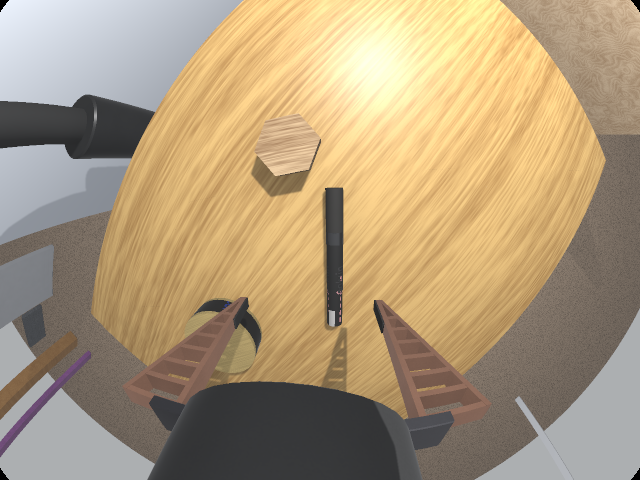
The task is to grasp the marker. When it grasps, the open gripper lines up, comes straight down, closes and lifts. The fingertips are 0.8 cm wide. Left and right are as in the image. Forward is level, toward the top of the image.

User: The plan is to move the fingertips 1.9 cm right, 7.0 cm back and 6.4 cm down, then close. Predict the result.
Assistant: The fingers miss it, and close on air.
